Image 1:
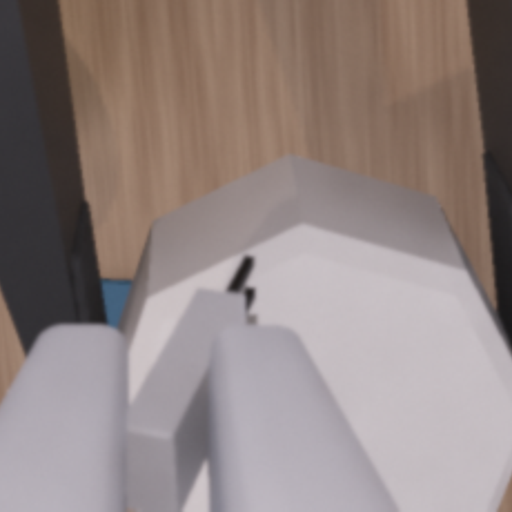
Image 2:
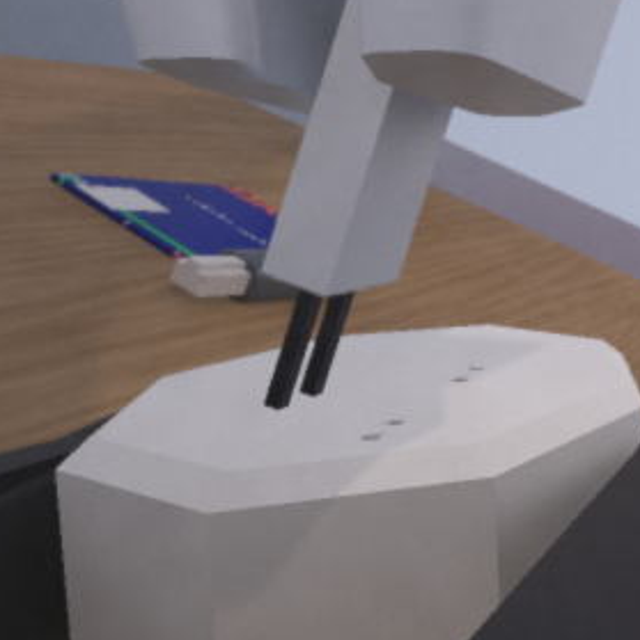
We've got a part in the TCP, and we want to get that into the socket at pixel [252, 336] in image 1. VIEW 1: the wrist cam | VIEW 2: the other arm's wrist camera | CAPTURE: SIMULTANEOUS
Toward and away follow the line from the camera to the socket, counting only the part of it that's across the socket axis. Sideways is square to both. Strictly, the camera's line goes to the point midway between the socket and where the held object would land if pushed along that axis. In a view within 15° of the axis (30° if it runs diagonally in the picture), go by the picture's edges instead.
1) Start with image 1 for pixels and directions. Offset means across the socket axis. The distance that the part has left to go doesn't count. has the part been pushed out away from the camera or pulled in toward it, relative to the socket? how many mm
pulled in toward the camera, 10.0 mm
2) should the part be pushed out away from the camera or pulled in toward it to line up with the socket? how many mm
pushed out away from the camera, 10.0 mm
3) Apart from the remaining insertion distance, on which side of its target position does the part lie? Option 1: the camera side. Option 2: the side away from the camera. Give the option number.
1
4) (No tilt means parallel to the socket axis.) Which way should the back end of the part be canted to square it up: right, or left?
It should be canted right.
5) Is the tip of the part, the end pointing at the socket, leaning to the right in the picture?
Yes
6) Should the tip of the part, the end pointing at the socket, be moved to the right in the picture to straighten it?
No
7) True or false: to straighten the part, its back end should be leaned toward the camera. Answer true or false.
true
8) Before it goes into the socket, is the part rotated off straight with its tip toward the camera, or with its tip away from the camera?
It's rotated with its tip toward the camera.
